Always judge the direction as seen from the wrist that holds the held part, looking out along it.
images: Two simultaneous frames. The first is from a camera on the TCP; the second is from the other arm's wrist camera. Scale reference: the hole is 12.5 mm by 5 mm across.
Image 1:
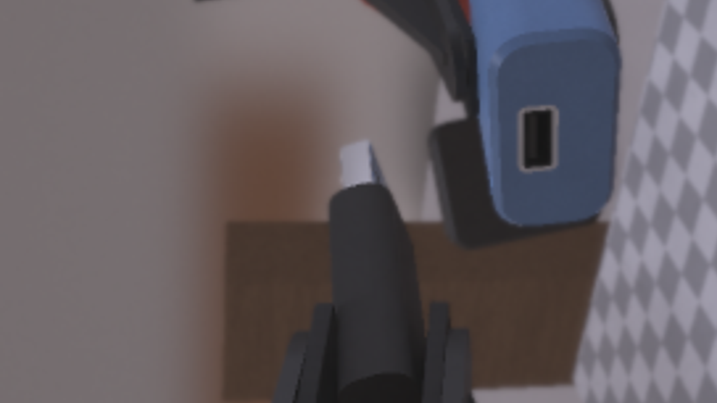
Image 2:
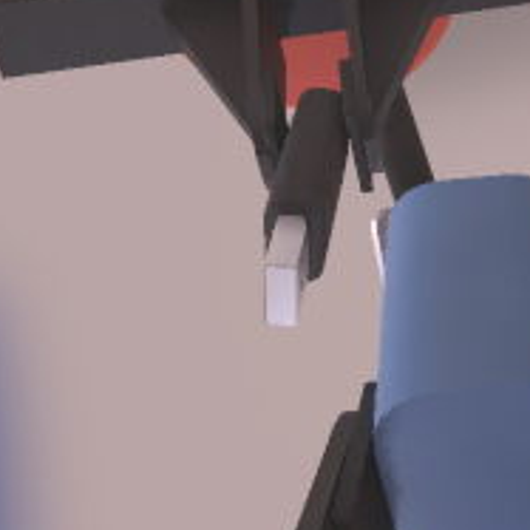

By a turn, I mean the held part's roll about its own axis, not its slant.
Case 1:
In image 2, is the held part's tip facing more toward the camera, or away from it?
Toward
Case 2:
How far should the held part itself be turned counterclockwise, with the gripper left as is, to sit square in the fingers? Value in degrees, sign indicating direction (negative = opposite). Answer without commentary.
-12
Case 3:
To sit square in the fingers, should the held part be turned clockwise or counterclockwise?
Clockwise
